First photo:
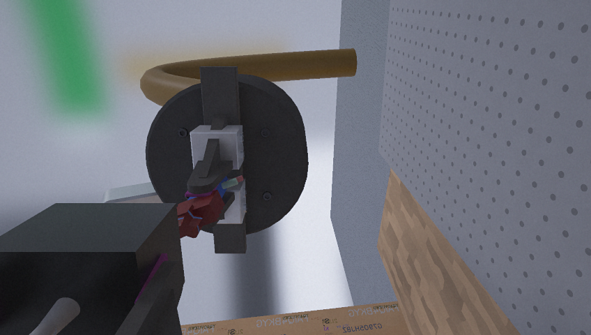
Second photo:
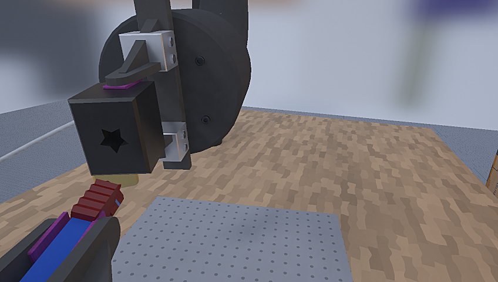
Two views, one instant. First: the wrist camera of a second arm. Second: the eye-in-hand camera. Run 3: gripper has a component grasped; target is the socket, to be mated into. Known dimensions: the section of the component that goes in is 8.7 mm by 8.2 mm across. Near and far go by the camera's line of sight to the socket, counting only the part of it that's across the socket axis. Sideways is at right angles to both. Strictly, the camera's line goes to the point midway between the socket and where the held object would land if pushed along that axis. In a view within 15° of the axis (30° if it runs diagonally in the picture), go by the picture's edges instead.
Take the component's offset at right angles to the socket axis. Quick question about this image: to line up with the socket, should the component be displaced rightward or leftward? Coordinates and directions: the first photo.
It should be displaced leftward.

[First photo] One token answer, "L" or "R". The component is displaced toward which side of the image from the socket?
R

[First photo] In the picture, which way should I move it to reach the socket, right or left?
left
